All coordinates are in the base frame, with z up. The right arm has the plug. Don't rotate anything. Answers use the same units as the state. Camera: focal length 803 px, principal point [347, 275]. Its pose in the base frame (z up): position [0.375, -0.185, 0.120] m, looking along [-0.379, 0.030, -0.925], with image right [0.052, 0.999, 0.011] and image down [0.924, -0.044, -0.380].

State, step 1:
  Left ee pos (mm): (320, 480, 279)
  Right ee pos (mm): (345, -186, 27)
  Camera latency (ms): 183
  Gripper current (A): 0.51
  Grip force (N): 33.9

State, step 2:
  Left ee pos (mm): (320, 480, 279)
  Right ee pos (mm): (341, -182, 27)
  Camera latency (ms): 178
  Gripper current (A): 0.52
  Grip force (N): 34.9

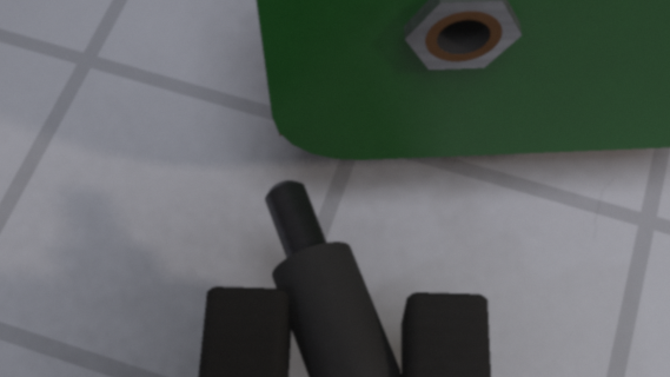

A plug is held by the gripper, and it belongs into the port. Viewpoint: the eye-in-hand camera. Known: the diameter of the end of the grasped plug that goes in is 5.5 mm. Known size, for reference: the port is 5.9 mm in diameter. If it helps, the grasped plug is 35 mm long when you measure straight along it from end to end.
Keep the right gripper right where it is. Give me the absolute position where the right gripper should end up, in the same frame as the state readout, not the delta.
(341, -182, 27)
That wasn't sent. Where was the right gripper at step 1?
(345, -186, 27)
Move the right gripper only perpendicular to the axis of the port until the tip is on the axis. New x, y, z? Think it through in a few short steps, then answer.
Now at (341, -182, 27)
Move by (0, 21, 21)
x: 341 + 0 = 341
y: -182 + 21 = -161
z: 27 + 21 = 48
Answer: (341, -161, 48)
